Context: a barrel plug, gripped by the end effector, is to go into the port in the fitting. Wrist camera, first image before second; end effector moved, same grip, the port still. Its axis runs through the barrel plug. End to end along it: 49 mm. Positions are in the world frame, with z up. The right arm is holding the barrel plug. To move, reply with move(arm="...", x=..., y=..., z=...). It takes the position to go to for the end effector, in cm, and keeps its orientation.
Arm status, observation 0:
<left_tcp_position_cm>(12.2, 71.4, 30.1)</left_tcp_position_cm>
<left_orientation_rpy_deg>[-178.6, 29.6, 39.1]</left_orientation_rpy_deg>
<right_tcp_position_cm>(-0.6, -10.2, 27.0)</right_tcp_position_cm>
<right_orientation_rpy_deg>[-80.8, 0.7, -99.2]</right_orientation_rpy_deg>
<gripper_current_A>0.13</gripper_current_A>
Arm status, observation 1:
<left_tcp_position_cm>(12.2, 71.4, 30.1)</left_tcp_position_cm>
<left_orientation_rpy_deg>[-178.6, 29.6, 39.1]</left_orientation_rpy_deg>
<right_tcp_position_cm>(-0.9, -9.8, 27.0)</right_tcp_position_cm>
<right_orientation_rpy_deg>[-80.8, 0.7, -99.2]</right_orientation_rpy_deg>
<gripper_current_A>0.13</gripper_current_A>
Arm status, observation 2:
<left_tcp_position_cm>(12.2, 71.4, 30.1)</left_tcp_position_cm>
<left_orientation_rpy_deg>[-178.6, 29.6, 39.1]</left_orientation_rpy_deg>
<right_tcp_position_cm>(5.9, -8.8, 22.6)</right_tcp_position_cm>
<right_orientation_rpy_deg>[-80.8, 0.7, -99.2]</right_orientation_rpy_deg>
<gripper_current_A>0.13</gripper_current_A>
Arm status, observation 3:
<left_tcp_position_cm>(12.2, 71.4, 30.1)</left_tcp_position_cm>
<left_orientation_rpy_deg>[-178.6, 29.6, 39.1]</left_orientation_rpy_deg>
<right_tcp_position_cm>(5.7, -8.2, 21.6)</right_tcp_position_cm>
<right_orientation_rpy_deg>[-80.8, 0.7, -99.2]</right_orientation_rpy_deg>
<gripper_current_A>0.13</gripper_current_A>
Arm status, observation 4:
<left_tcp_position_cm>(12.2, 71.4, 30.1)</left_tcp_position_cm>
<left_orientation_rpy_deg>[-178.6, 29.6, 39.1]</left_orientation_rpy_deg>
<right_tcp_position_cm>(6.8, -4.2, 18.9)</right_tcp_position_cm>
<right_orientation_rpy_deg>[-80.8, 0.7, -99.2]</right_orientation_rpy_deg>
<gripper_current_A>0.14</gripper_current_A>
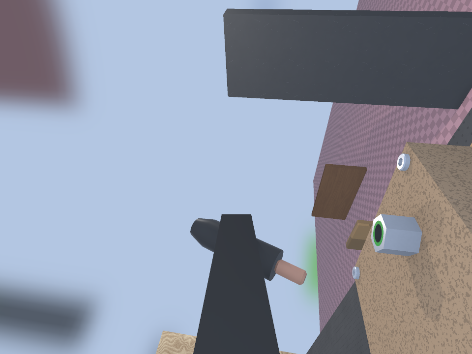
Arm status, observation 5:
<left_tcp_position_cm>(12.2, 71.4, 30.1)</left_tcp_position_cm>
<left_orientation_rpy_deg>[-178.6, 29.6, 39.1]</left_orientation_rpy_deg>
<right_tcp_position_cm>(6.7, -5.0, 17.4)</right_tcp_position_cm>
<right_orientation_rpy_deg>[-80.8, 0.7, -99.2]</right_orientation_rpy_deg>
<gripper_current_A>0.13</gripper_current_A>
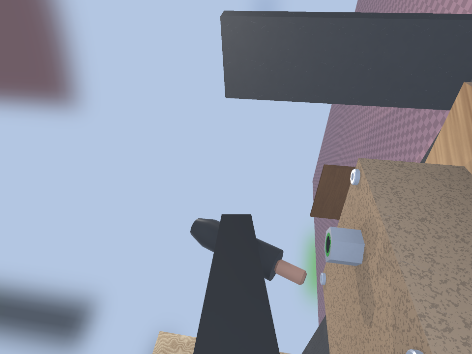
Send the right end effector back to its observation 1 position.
move(arm="right", x=-0.9, y=-9.8, z=27.0)

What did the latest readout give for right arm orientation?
[-80.8, 0.7, -99.2]
